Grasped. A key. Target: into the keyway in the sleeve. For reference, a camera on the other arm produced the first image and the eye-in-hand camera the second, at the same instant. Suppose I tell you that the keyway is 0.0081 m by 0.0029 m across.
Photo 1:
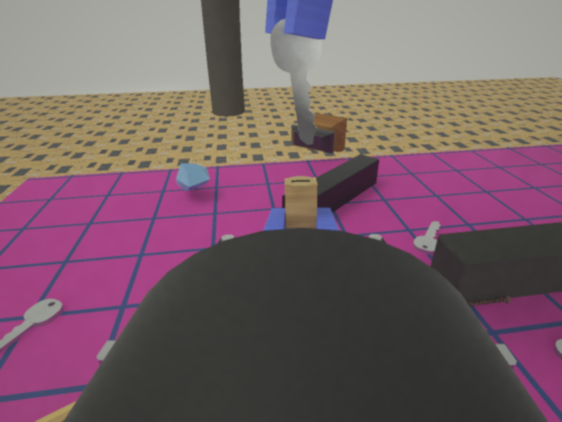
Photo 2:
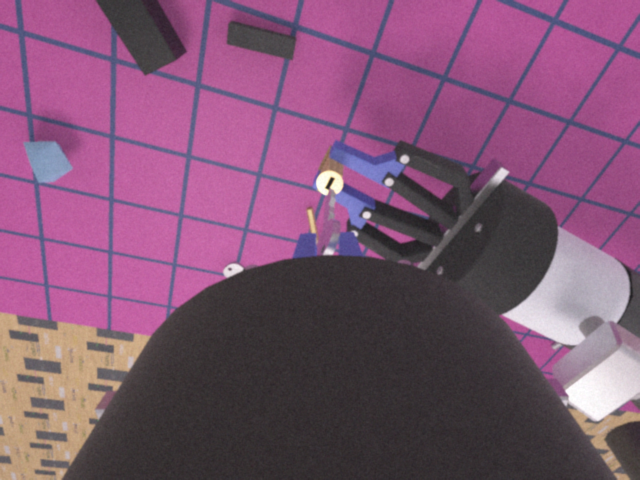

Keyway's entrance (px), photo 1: [300, 181]
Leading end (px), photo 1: [309, 143]
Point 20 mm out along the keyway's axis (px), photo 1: [300, 134]
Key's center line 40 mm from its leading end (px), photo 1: [294, 36]
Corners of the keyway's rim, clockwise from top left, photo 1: [291, 180], [309, 179], [310, 181], [291, 182]
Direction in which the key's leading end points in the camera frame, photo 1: [0.17, 0.87, 0.46]
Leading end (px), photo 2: [331, 190]
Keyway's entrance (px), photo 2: [329, 183]
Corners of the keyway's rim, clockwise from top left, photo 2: [330, 175], [335, 178], [329, 190], [324, 188]
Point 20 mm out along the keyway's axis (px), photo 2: [327, 200]
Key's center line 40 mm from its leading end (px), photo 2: [327, 246]
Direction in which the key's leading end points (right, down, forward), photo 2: [0.05, -0.67, 0.74]
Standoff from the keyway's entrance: 16 mm
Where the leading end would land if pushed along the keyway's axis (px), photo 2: [332, 177]
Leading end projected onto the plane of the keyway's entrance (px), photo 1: [309, 180]

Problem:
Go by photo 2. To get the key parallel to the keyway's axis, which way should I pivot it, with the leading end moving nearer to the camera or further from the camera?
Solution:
Further

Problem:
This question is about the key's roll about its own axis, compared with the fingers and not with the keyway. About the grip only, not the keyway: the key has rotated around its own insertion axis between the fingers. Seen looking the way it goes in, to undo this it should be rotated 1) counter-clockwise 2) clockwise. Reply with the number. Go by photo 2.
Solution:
1

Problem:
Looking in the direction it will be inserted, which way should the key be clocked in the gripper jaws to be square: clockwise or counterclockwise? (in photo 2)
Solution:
Counterclockwise

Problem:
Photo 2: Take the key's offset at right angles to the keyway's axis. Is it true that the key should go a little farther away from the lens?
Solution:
Yes

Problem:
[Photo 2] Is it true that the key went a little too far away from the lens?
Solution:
No

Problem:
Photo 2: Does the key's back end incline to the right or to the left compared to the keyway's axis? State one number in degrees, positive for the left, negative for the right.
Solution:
-1

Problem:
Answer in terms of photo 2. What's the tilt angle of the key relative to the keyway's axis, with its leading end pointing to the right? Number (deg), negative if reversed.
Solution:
-1
